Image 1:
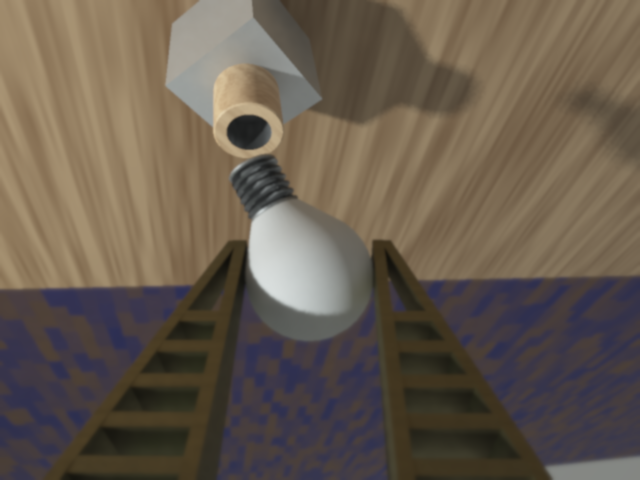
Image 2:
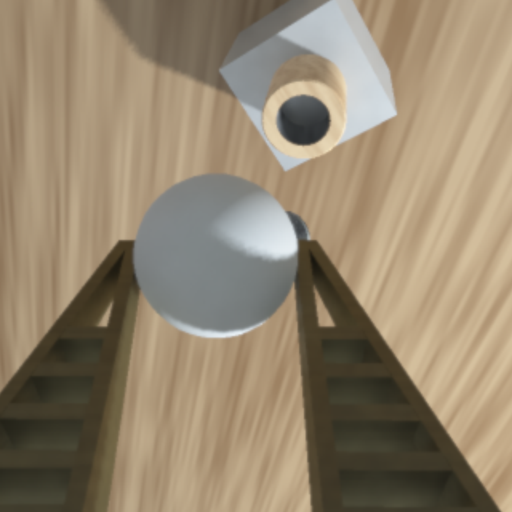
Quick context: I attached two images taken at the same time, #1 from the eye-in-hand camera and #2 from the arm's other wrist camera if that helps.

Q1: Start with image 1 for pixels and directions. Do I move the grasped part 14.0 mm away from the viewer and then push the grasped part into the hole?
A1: Not yet. Tilt the grasped part's back end 23° to the left and 24° toward the viewer, pivoting on its leading end. Then make that move, and push it straight in.
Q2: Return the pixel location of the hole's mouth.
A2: [249, 132]
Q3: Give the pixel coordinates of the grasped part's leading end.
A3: [251, 167]
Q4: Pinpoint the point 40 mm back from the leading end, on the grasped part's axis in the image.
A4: [336, 327]
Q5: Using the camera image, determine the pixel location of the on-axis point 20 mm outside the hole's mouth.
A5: [252, 182]
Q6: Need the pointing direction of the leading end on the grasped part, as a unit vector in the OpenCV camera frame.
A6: [-0.47, -0.86, 0.18]
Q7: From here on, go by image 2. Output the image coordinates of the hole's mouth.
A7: [303, 120]
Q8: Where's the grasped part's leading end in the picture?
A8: [284, 238]
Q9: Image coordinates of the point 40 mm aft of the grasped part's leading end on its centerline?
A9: [174, 265]
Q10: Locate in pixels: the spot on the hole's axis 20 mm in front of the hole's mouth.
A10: [297, 158]
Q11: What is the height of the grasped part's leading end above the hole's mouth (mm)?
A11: 29.3 mm
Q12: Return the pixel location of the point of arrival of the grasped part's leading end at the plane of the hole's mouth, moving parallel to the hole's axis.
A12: [295, 173]
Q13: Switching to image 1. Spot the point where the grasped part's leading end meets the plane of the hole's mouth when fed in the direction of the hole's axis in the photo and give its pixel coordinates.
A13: [246, 90]
